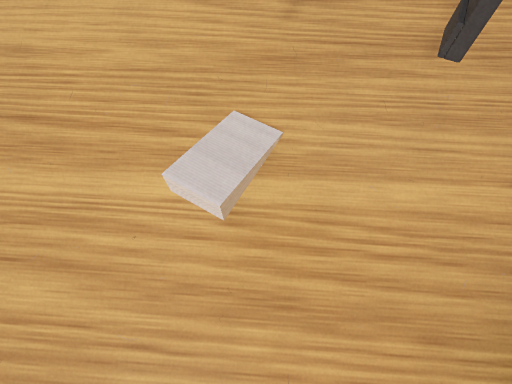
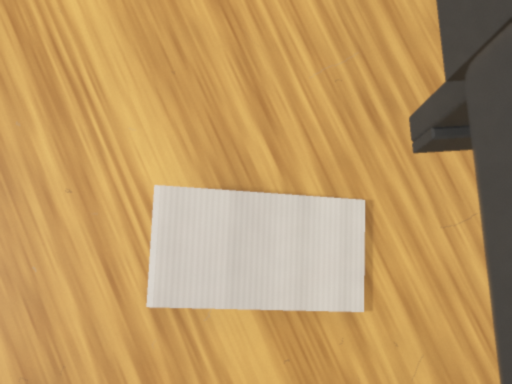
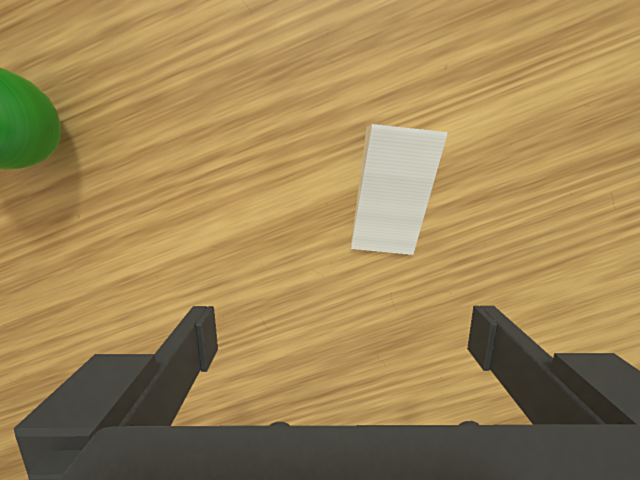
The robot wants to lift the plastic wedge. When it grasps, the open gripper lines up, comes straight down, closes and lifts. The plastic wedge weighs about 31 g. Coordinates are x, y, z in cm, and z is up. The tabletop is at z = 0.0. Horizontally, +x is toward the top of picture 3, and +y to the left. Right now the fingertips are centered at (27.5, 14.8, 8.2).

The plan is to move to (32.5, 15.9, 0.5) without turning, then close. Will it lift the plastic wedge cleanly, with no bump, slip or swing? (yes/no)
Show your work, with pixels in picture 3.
Open fingertips: (230, 184) and (403, 184)
Their height above the table: 0.5 cm
Way in: a finger hits the plastic wedge at (423, 168).
Answer: no

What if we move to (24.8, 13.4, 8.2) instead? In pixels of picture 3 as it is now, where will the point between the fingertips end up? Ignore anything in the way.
(373, 384)

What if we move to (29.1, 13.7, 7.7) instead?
(369, 286)
